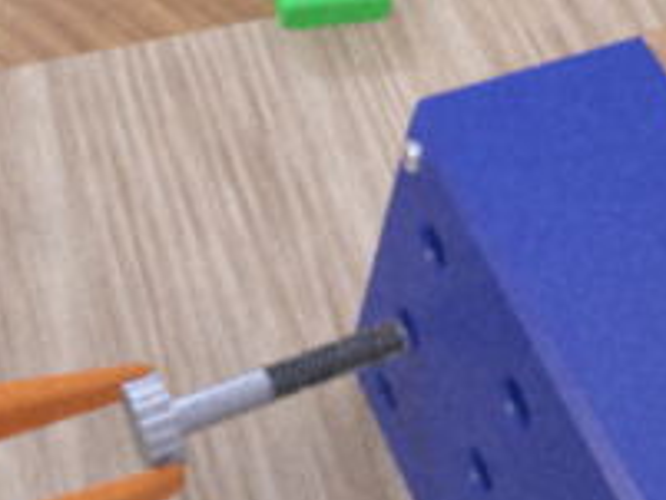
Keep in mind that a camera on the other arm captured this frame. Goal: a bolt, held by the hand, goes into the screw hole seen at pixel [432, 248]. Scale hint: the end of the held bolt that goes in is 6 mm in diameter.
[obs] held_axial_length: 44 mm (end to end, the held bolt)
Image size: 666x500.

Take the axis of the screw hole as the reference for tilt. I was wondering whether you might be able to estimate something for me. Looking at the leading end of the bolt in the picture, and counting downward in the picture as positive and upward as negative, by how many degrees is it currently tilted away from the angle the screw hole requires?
-2°

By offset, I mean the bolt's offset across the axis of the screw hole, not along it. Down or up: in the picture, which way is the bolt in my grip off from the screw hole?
down

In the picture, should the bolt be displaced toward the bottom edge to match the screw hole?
No

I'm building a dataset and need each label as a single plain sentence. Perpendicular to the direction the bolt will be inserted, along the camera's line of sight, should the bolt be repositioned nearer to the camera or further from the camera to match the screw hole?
It should be repositioned nearer to the camera.
